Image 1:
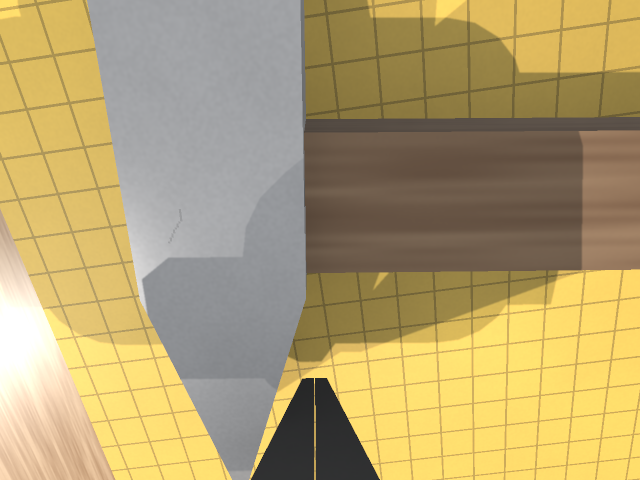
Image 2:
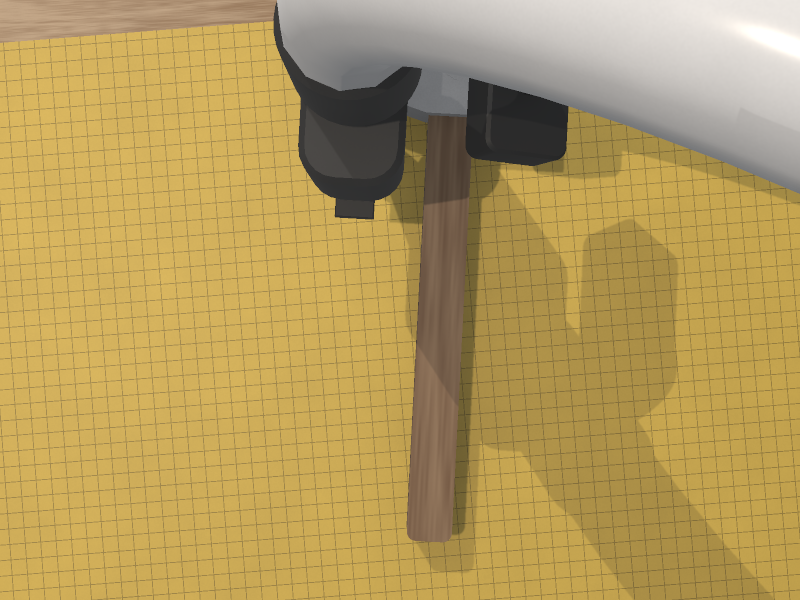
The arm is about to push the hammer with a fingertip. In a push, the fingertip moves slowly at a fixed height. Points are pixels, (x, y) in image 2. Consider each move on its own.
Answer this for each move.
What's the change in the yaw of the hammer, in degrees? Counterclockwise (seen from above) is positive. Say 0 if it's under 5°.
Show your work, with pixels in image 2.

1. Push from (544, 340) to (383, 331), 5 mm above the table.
Center of mass: (455, 124)
Looking along the push, its line passes 112 mm left of the center of mass.
Pushing on the left turns it clockwise.
Answer: -21

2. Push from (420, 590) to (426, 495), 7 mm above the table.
Center of mass: (455, 124)
Looking along the push, its line passes 4 mm left of the center of mass.
That leaves almost no lever to turn it.
Answer: 0

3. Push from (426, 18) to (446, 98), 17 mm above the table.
Center of mass: (455, 124)
Looking along the push, its line passes 2 mm right of the center of mass.
That leaves almost no lever to turn it.
Answer: 0
